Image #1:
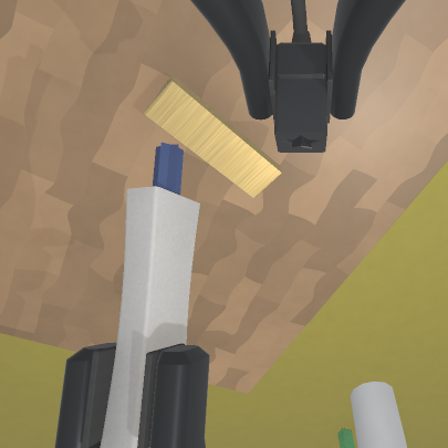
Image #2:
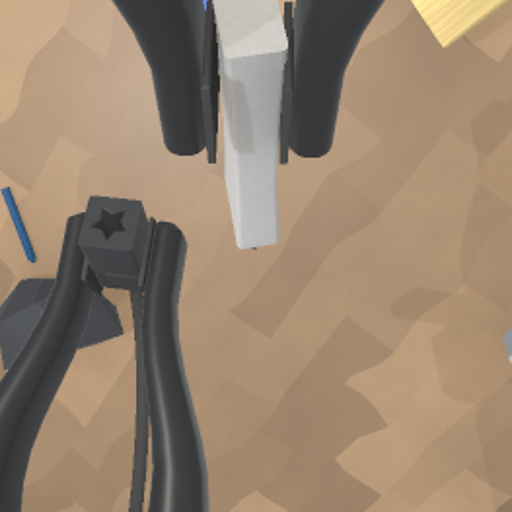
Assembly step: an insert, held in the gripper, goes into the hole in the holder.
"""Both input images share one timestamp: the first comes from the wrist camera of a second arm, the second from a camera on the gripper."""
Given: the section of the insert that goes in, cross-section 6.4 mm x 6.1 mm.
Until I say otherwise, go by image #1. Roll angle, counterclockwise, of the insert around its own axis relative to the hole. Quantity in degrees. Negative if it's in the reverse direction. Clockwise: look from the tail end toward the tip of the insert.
17
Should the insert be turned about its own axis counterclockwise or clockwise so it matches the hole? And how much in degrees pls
Clockwise, 17°
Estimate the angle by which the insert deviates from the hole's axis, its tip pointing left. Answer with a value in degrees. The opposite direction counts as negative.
0
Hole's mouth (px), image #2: [110, 222]
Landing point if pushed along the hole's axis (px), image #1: [170, 142]
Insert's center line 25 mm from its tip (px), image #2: [250, 172]
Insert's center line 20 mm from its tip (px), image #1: [163, 229]
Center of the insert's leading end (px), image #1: [169, 146]
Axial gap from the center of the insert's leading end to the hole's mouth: 0.0011 m
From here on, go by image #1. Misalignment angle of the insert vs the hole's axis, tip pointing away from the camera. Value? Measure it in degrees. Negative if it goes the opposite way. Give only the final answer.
-1
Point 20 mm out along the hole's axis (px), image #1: [301, 224]
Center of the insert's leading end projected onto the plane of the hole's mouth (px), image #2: [252, 240]
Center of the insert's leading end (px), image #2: [252, 237]
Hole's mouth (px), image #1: [301, 142]
